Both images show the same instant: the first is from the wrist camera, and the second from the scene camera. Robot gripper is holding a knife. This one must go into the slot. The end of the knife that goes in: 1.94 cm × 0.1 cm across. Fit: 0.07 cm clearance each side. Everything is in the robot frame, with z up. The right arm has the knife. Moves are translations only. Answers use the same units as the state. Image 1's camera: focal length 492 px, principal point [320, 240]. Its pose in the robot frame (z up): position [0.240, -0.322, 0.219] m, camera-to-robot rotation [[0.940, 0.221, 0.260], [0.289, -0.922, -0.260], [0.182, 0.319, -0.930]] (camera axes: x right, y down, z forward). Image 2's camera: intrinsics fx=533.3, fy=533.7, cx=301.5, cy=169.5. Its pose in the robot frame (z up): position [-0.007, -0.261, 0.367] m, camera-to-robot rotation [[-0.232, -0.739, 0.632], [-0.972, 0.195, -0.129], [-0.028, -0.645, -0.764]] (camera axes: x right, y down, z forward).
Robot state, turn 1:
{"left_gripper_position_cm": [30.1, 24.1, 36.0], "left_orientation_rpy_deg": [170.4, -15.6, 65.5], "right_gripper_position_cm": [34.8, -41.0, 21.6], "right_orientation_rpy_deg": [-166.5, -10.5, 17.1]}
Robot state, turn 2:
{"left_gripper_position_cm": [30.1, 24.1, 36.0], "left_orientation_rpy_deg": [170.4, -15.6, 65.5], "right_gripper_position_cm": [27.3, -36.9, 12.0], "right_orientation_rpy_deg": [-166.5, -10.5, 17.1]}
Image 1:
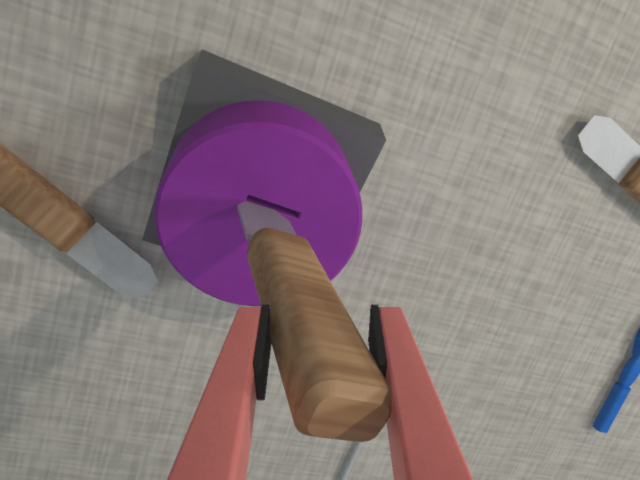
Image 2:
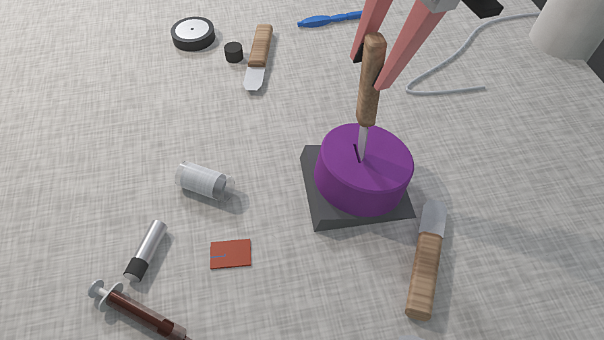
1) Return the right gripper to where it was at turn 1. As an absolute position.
[34.8, -41.0, 21.6]
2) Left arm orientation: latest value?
[170.4, -15.6, 65.5]
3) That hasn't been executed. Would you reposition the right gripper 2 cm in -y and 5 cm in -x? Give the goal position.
[22.3, -38.9, 12.0]
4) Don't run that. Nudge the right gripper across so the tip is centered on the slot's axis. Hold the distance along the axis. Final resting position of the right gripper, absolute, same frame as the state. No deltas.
[27.8, -36.9, 12.0]
